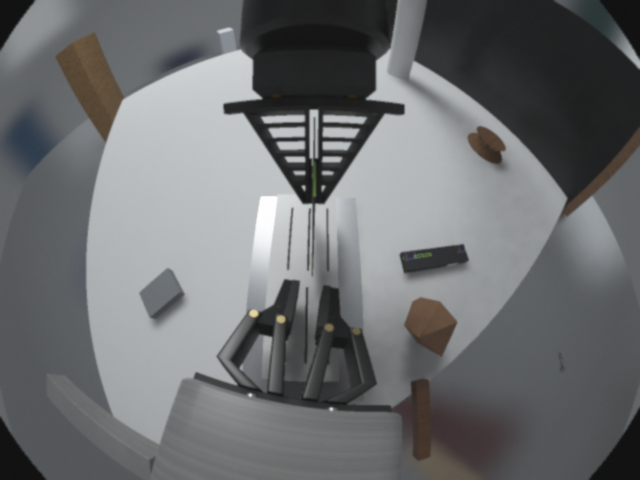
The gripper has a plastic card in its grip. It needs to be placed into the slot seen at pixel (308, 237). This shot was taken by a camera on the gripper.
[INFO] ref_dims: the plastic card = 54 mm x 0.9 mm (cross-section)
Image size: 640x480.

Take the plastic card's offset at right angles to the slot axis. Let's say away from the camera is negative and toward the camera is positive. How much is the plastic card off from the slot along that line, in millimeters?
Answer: +8.0 mm
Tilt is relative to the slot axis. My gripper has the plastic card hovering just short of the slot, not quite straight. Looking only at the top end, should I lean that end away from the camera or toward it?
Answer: Toward the camera.
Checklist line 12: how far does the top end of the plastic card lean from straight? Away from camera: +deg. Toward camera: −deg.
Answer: 2°
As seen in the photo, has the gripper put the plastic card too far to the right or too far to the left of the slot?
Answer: It has put it too far to the right.
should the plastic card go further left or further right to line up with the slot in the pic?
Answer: further left
